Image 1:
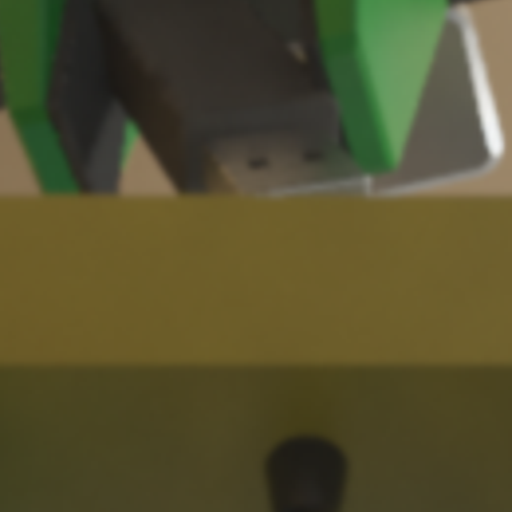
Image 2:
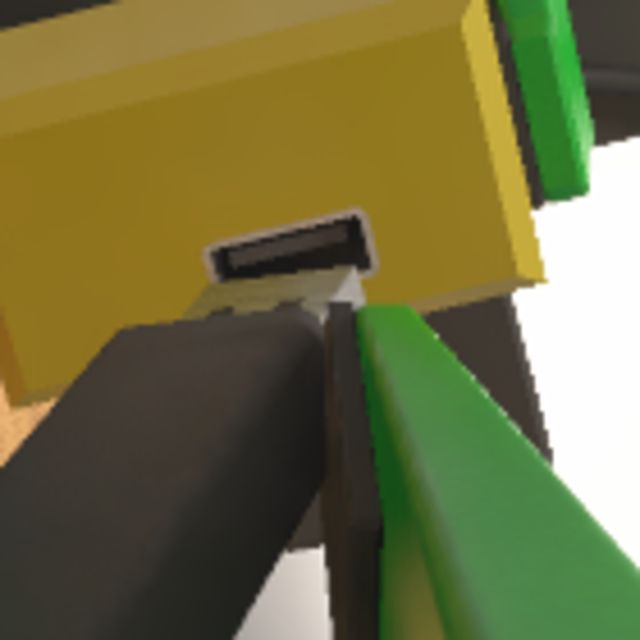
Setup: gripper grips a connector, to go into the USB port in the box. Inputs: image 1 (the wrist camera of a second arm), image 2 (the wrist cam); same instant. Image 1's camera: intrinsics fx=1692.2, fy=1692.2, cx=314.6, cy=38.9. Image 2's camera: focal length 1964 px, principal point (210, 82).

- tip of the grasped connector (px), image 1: (307, 210)
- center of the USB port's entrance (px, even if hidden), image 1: (308, 271)
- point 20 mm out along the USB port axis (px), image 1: (308, 155)
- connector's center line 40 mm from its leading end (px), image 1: (177, 44)
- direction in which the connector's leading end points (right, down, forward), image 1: [0.36, 0.36, -0.86]
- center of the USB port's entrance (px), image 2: (291, 259)
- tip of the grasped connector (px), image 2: (288, 301)
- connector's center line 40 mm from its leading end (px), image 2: (61, 624)
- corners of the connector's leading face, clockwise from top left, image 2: (205, 283), (356, 264), (372, 320), (222, 337)
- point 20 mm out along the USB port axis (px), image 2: (302, 366)
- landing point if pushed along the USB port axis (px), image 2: (281, 227)
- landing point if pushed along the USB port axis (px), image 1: (306, 303)

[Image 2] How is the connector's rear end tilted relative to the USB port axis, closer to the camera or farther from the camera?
farther

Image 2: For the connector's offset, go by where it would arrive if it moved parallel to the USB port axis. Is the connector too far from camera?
No

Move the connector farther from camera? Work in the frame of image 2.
Yes

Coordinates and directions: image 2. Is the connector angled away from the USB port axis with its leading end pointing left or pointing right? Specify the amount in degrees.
right, 21°

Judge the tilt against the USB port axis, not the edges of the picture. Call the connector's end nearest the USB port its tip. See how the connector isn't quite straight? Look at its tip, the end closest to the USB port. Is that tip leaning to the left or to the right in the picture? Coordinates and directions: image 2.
Right

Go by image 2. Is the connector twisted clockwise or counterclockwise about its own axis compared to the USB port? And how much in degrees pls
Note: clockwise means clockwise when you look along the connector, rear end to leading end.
counterclockwise, 2°

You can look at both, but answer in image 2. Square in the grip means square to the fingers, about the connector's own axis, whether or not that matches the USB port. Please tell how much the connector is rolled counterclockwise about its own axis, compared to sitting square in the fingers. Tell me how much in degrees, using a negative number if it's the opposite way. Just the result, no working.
17

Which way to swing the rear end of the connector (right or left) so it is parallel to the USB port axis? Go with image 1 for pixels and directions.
right
